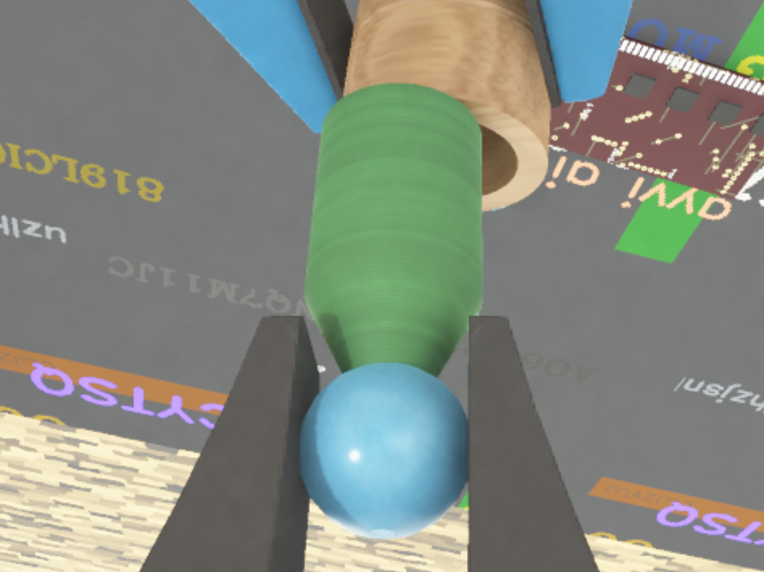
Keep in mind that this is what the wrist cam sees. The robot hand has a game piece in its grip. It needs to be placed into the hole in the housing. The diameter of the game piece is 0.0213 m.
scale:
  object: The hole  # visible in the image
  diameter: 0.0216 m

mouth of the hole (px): (441, 160)
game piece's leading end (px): (402, 136)
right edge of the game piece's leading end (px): (477, 142)
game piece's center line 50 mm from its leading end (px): (384, 492)
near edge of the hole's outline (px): (448, 116)
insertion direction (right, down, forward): [0.07, -0.90, 0.42]
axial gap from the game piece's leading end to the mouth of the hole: 1.6 mm
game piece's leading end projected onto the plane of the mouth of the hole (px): (403, 126)
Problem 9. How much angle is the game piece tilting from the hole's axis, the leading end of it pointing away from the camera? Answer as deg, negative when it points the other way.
+8
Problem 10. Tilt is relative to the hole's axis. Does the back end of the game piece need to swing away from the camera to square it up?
Yes
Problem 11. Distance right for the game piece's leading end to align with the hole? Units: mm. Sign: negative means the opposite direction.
+5.8
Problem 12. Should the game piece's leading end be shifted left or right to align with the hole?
right
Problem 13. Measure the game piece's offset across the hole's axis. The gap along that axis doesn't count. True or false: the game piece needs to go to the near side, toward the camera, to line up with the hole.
False
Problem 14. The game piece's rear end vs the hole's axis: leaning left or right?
right
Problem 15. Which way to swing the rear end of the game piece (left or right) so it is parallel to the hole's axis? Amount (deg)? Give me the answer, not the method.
left, 3°
